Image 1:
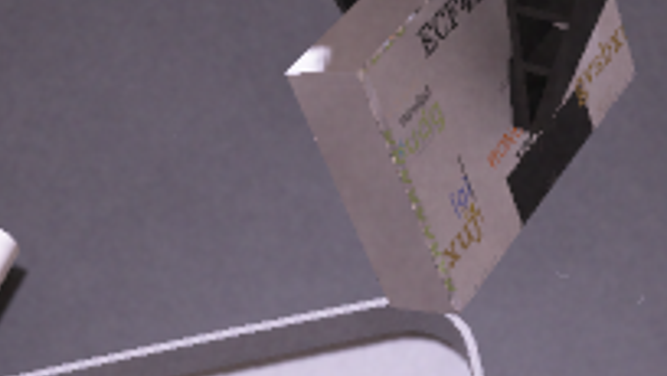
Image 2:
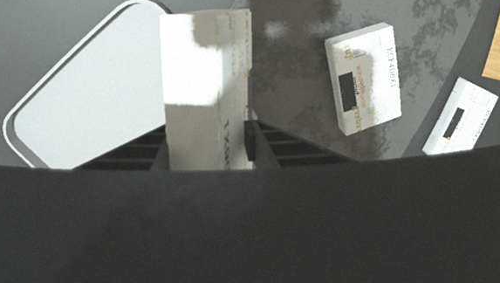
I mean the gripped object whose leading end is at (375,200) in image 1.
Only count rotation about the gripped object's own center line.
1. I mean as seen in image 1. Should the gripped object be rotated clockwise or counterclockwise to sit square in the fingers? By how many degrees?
15° clockwise
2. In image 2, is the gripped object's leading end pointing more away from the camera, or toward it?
away
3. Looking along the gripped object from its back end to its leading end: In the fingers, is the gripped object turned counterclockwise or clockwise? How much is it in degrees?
15° clockwise
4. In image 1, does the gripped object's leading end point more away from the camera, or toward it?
toward
